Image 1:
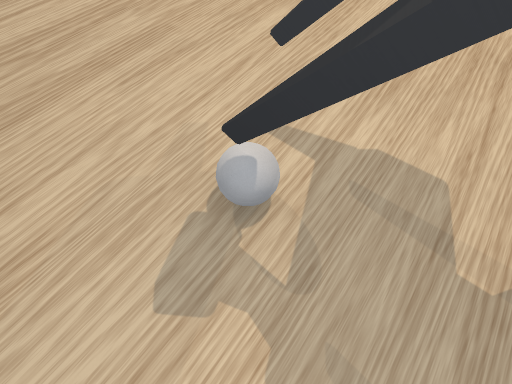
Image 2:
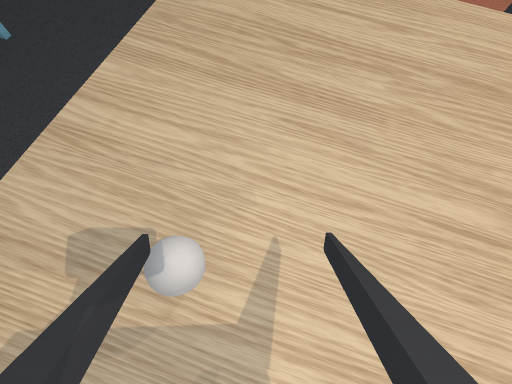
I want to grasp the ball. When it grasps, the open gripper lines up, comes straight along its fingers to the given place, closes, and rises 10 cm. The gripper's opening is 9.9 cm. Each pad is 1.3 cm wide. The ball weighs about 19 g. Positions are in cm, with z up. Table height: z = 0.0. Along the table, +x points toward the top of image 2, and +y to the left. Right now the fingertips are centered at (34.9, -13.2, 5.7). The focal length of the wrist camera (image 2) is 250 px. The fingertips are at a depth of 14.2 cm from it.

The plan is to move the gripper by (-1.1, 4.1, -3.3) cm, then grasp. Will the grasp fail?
No.
